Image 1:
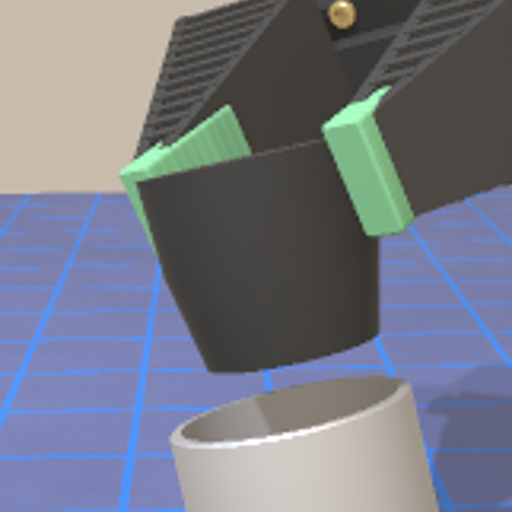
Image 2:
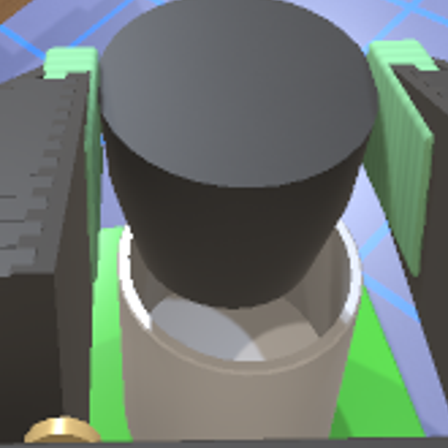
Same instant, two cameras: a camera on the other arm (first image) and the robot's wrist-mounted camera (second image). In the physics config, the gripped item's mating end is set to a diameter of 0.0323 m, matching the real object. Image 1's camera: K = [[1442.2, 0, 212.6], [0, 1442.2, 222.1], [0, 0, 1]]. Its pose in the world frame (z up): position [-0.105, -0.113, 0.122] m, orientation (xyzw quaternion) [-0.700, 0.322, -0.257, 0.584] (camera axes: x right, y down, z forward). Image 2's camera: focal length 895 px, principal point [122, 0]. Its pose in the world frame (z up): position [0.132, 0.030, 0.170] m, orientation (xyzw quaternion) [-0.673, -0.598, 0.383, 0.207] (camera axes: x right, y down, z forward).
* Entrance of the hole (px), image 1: [289, 408]
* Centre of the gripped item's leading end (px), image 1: [293, 350]
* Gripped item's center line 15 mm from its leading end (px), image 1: [270, 251]
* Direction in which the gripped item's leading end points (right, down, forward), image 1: [0.22, 0.97, 0.05]
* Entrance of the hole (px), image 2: [238, 258]
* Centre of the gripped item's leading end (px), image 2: [225, 228]
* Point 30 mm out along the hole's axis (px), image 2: [250, 116]
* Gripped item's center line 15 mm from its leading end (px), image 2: [230, 157]
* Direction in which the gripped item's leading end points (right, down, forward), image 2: [0.03, 0.79, 0.62]
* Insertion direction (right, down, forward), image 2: [0.03, 0.79, 0.62]
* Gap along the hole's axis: 8.4 mm
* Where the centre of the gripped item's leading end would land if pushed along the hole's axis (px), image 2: [222, 264]
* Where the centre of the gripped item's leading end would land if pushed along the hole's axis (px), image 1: [305, 405]

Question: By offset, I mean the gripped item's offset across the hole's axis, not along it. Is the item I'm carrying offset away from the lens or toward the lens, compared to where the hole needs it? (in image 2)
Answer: It's offset toward the lens.

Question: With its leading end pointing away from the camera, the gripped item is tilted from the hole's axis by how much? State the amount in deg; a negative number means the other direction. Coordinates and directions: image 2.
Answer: 0

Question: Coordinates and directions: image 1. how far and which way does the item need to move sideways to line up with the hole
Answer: 2.5 mm left

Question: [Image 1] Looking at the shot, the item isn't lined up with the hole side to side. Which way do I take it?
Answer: Left
